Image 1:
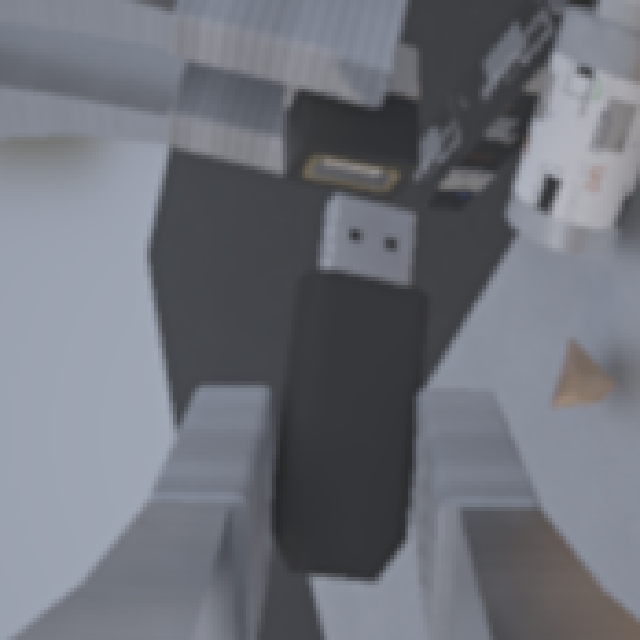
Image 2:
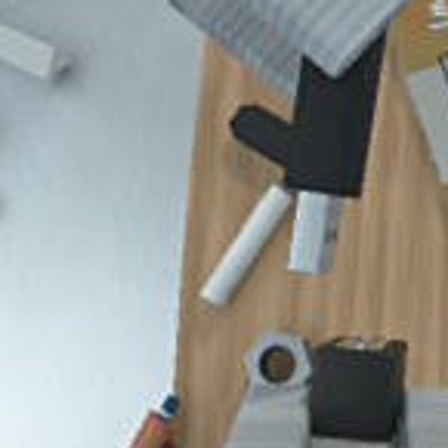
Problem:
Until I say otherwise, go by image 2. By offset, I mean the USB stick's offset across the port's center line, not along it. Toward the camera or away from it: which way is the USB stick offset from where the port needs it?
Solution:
Away
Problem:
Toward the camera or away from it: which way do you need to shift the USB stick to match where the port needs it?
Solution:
Toward
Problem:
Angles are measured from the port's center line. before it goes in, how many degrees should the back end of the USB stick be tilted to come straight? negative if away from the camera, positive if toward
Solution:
-4°
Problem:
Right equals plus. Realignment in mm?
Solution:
8.5 mm
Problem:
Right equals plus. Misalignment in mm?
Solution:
-8.5 mm
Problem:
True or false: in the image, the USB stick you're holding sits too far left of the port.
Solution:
True
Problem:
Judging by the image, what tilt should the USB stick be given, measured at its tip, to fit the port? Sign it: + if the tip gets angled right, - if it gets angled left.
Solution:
6°
